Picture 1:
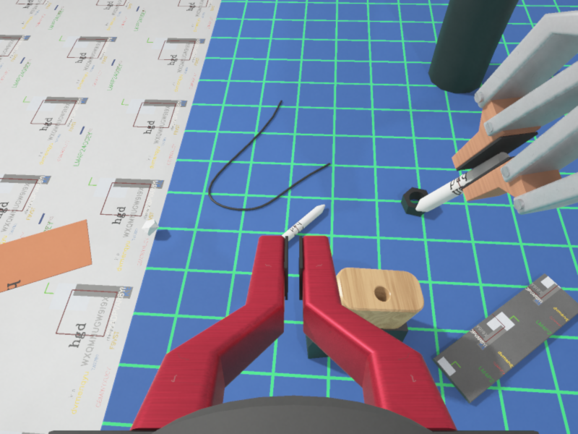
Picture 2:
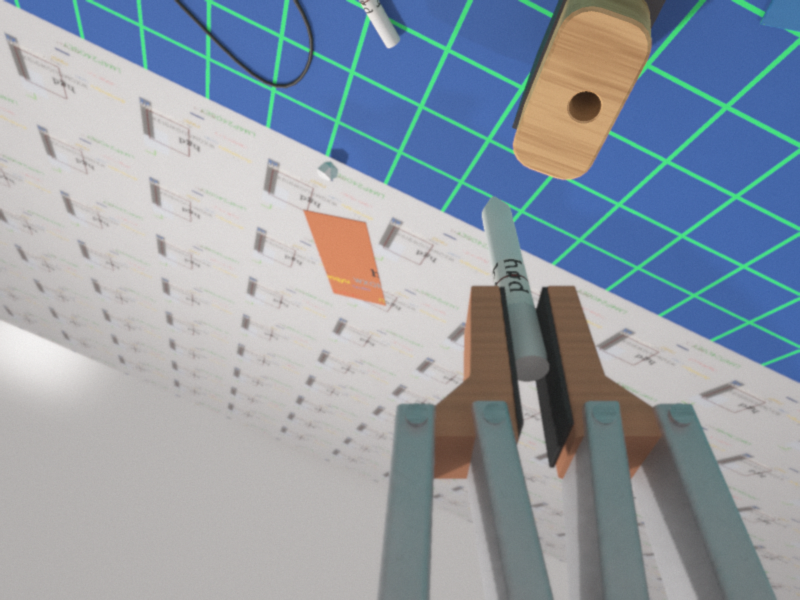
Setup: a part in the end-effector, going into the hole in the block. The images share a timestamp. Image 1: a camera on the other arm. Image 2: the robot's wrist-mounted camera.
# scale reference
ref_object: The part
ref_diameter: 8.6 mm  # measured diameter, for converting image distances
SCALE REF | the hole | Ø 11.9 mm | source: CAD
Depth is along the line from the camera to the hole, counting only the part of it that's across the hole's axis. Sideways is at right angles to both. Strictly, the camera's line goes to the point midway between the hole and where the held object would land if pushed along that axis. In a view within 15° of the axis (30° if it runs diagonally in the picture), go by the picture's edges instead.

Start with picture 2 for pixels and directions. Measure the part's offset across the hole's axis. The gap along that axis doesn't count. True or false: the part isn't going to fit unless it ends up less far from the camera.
True

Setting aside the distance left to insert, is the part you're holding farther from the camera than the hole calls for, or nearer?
Farther

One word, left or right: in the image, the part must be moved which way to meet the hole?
right

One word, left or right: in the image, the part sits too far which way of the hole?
left

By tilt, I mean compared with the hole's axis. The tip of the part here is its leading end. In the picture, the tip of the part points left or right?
left

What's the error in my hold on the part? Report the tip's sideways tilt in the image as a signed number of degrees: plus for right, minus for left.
-16°

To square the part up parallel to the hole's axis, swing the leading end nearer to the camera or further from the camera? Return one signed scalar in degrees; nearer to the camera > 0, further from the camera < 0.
1
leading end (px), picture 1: (417, 209)
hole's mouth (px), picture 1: (382, 293)
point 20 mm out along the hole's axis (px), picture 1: (395, 280)
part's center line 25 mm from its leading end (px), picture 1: (444, 194)
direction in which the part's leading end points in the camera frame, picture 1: [-0.36, 0.32, 0.88]
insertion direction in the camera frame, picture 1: [-0.28, 0.56, 0.78]
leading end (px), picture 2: (493, 199)
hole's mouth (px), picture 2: (584, 107)
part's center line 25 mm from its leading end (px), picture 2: (503, 248)
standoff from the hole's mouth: 72 mm
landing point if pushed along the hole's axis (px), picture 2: (523, 102)
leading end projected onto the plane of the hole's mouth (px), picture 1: (368, 265)

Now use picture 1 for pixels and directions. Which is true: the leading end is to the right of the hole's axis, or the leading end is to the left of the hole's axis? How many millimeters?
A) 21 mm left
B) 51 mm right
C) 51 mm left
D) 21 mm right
A

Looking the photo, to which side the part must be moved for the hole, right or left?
Right
